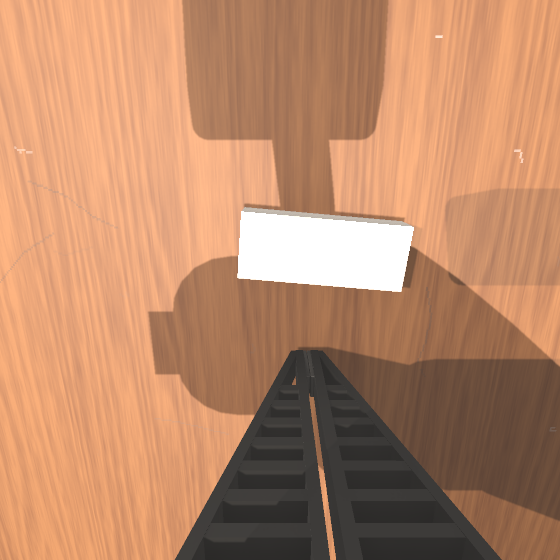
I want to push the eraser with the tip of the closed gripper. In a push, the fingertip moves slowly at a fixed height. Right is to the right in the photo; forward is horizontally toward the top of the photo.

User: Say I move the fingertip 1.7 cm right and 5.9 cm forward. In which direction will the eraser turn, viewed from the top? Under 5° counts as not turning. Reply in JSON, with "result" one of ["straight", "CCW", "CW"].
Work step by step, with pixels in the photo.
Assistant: The push goes from (306, 359) to (361, 199).
In the photo, it goes mostly up.
The center of mass is at (321, 249).
The push's line passes right of the center of mass.
Pushing up, right of the center of mass, turns it counterclockwise.
Answer: {"result": "CCW"}
